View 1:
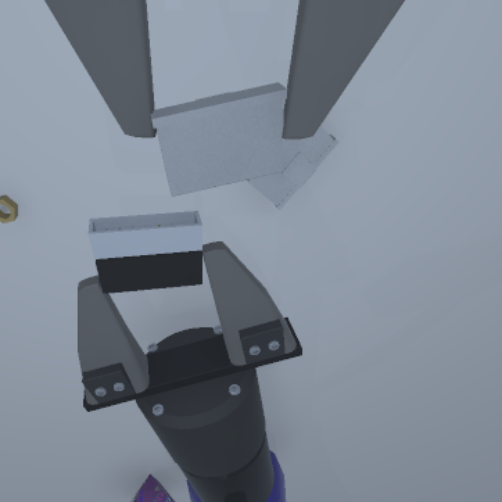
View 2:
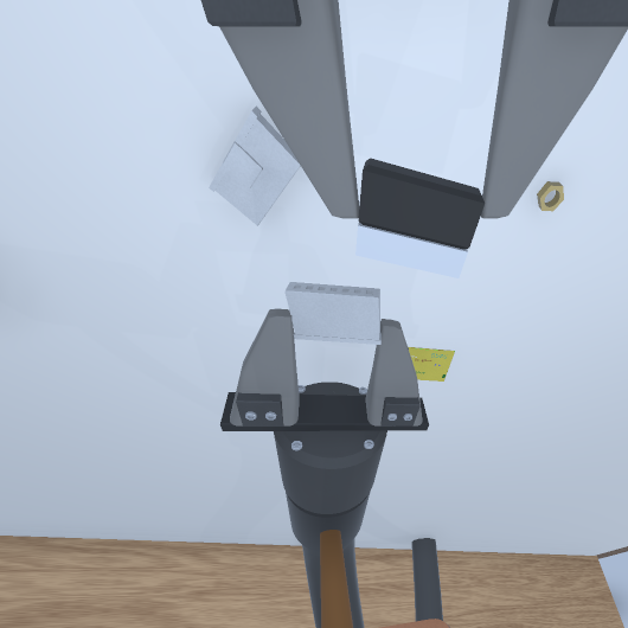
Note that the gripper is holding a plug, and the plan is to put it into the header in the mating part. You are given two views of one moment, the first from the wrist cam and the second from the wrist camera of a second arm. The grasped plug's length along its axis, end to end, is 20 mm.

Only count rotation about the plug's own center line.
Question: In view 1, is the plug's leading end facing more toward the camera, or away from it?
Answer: Away
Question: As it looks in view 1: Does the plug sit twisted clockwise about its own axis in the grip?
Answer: No
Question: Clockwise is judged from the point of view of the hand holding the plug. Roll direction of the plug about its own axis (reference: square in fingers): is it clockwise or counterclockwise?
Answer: Counterclockwise
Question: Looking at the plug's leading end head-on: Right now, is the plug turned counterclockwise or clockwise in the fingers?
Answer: Clockwise
